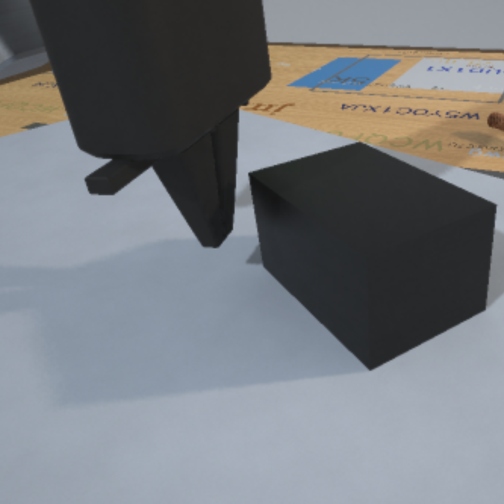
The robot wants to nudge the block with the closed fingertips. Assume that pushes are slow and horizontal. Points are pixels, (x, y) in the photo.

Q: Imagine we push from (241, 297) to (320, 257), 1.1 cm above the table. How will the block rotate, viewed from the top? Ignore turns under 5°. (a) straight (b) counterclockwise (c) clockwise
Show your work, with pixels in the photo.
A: In the photo, it goes mostly right.
The center of mass is at (364, 239). Projected to the push's height, it's at (365, 267).
The push's line passes above the center of mass.
Pushing right, above the center of mass, turns it clockwise.
Answer: c
